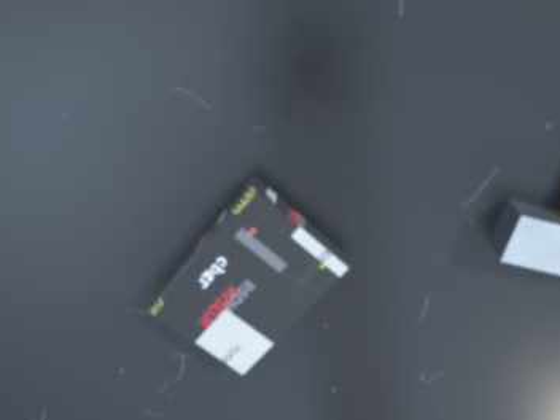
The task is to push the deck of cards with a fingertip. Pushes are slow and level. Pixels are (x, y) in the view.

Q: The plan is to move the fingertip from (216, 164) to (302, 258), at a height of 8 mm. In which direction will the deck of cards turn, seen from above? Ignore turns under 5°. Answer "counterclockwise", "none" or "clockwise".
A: clockwise
